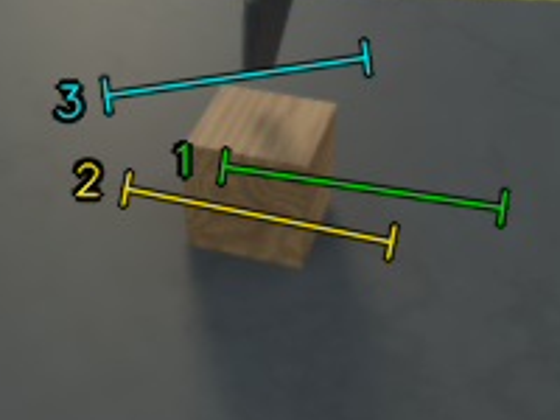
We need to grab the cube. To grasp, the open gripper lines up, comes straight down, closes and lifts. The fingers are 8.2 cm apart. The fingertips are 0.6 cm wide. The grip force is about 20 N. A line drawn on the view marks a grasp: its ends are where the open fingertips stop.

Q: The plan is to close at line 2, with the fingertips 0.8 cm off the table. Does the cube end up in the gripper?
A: Yes
